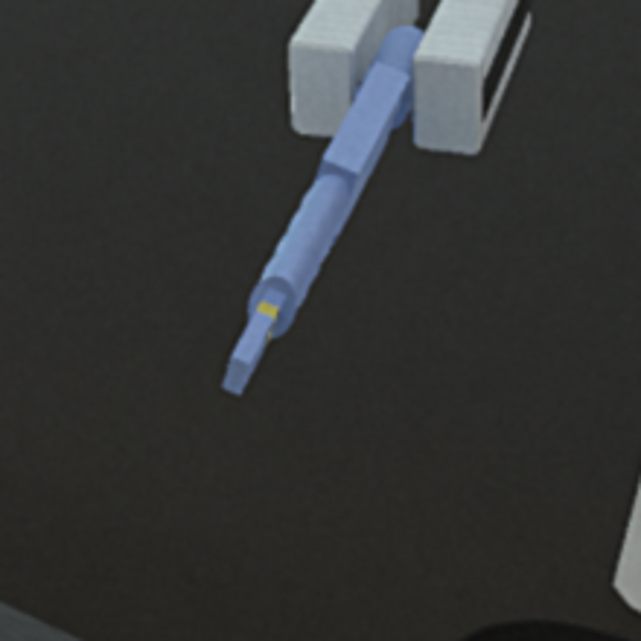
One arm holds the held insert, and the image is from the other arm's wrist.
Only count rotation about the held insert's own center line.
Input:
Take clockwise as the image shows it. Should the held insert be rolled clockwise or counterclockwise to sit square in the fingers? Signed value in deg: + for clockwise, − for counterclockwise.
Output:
-18
